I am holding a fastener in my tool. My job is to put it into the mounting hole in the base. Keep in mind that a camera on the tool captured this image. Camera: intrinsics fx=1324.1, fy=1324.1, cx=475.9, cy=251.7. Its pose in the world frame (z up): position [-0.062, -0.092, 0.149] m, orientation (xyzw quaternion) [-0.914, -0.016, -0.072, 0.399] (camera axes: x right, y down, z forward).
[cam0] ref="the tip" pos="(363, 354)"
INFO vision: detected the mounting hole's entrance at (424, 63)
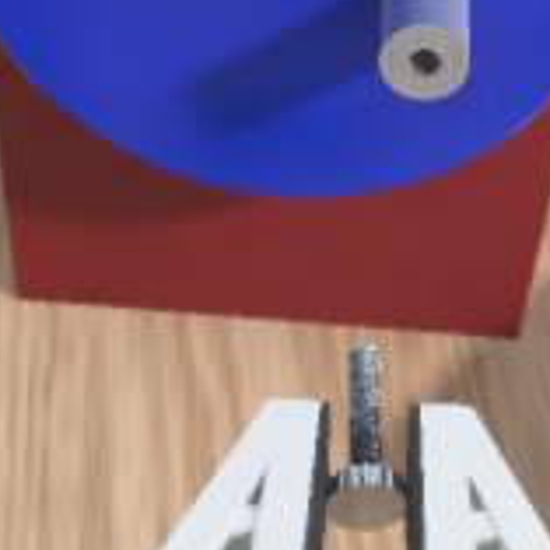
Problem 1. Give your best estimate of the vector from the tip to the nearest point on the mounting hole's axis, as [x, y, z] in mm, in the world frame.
[4.3, 0.0, 11.7]
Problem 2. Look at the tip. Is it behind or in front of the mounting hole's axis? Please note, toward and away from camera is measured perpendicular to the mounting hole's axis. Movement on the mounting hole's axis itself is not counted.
Behind
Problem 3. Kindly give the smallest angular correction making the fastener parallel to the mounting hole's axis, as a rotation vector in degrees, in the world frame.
[-1, 0, -3]
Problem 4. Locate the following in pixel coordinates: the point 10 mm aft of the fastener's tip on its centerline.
(365, 439)
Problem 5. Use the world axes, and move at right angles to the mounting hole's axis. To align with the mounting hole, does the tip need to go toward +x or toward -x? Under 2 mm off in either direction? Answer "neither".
+x
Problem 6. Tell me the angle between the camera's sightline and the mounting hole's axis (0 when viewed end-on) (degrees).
34.8
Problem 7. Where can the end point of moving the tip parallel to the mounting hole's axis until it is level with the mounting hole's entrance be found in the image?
(373, 145)
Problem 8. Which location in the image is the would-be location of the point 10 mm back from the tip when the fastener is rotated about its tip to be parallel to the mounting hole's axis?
(359, 438)
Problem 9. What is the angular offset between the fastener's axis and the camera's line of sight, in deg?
48.7
